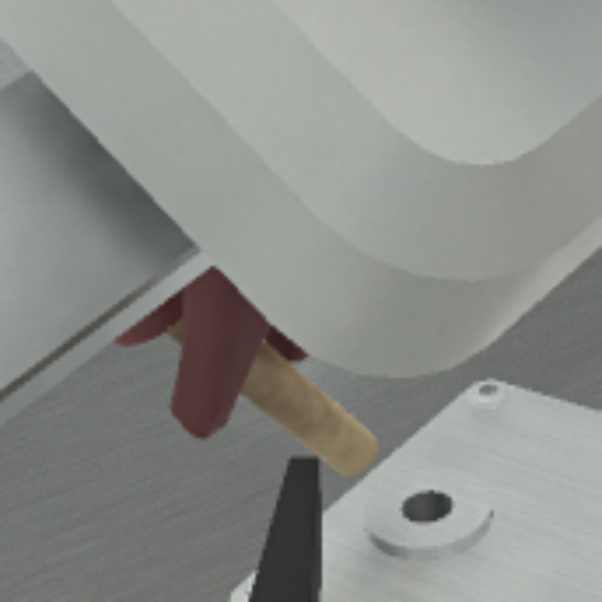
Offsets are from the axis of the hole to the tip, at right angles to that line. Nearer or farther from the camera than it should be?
nearer
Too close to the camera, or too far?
Too close.
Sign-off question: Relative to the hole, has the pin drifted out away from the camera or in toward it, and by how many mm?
In toward the camera, 1 mm
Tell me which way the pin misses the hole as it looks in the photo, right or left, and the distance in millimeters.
Left, 10 millimeters
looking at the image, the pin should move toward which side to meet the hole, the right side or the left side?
the right side
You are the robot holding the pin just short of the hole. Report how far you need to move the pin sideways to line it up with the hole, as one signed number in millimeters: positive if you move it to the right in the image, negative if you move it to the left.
+10 mm
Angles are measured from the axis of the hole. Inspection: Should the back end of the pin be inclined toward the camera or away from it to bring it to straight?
The back end should be inclined 21° away from the camera.
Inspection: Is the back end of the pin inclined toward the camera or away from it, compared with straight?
The back end is inclined 21° toward the camera.
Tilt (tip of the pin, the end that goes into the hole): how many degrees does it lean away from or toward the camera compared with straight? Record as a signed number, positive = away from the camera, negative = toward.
21°
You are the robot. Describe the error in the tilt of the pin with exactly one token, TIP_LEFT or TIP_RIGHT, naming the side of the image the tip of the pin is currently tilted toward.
TIP_RIGHT
